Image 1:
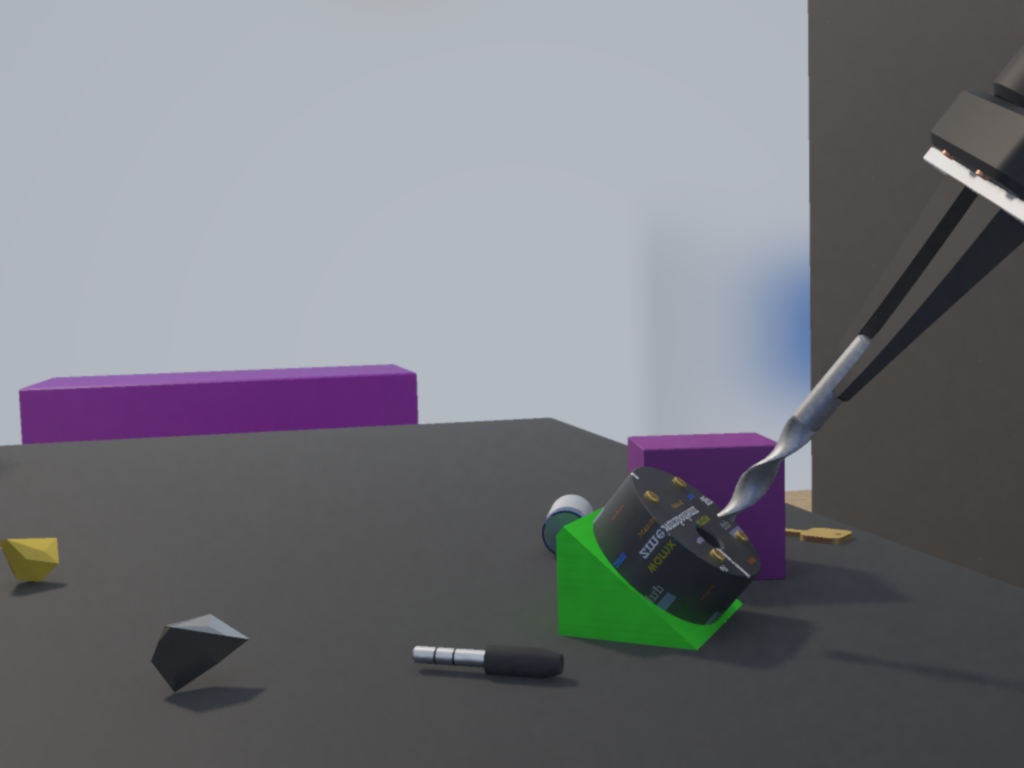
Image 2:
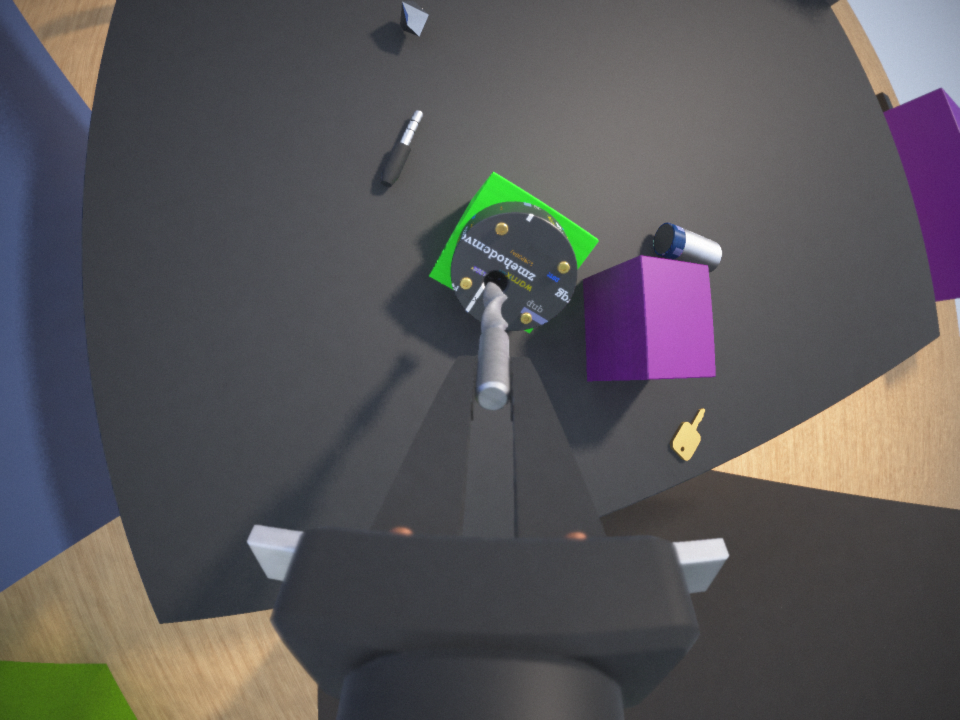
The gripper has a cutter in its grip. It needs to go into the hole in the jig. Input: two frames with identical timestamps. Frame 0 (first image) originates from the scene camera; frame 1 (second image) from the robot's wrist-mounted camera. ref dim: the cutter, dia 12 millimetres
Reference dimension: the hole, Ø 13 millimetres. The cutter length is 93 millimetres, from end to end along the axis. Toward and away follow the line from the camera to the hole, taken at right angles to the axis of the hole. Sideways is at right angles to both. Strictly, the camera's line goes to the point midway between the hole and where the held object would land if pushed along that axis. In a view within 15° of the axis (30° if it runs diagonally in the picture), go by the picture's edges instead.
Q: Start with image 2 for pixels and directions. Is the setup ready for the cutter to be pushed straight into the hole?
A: Yes. It's lined up and straight, so push it straight in.
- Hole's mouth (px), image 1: (709, 536)
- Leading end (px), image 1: (725, 517)
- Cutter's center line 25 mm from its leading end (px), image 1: (763, 472)
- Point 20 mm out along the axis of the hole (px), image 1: (739, 501)
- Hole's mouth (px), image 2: (495, 283)
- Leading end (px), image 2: (495, 291)
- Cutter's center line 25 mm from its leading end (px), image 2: (494, 311)
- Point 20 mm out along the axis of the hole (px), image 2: (495, 298)
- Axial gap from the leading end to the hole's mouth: 11.1 mm
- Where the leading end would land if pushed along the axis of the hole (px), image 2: (495, 283)
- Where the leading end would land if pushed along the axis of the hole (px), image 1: (709, 536)
